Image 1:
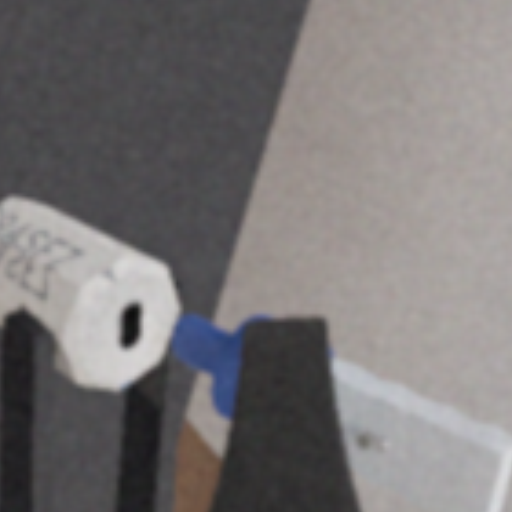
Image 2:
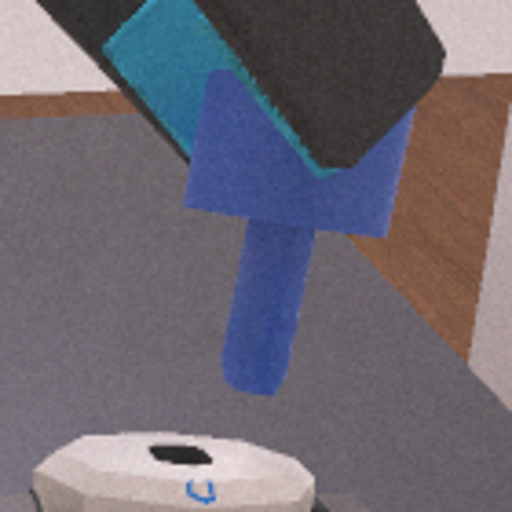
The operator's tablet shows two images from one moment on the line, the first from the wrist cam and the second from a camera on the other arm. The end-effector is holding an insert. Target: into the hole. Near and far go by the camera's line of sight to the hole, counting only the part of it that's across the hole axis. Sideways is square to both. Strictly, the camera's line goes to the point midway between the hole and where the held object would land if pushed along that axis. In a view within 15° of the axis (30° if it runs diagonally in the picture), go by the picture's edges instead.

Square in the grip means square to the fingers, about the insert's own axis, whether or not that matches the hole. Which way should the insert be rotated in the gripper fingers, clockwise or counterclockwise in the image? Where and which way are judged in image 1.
Counterclockwise
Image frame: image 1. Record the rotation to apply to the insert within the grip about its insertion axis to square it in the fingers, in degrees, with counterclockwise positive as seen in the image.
+11°
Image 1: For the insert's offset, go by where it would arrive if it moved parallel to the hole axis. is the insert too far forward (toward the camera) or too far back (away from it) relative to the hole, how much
too far back, 5 mm
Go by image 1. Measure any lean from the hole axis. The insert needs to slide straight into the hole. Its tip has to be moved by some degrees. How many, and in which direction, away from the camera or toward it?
6 degrees, away from the camera.
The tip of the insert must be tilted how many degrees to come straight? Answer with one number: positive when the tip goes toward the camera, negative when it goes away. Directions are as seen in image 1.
-6°
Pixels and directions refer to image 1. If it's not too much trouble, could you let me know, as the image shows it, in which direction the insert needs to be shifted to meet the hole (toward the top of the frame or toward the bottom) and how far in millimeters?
Toward the bottom of the frame, 3 mm
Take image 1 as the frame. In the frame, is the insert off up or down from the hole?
up
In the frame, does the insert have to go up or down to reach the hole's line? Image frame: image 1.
It has to go down in the frame.
